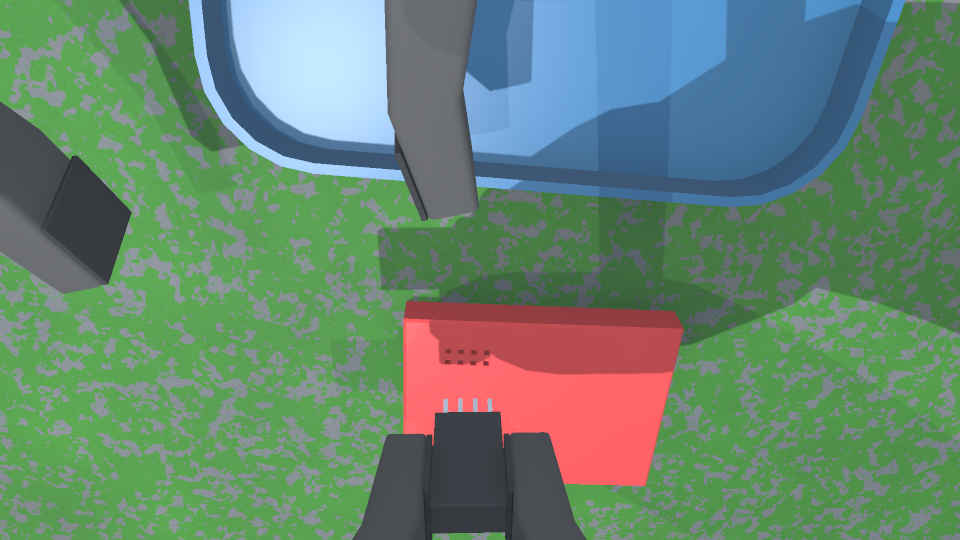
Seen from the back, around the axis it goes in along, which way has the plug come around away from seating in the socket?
Counterclockwise
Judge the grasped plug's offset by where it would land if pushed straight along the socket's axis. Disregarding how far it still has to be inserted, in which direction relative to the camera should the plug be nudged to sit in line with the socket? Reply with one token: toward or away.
away
